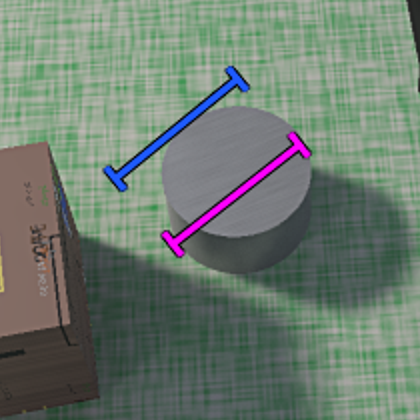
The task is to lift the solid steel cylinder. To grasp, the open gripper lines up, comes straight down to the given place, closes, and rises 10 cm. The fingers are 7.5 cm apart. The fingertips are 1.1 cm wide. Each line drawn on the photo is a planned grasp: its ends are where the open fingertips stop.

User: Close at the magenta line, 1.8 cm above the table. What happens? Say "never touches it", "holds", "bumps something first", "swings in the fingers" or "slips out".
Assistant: holds
